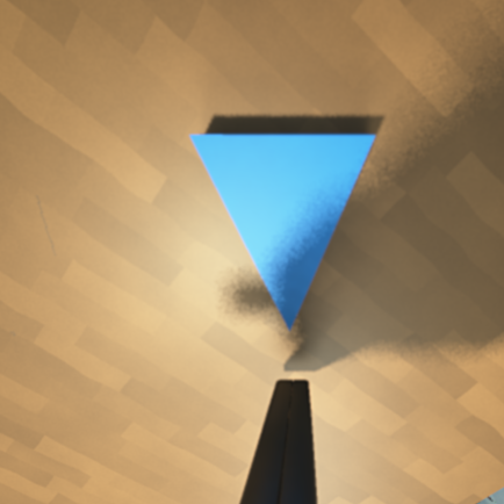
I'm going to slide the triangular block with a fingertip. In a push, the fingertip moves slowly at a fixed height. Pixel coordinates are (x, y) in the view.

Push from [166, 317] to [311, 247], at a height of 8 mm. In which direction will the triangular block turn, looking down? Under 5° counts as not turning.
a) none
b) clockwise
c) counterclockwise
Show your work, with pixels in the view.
In the view, it goes mostly right.
The center of mass is at [287, 206].
The push's line passes below the center of mass.
Pushing right, below the center of mass, turns it counterclockwise.
Answer: c
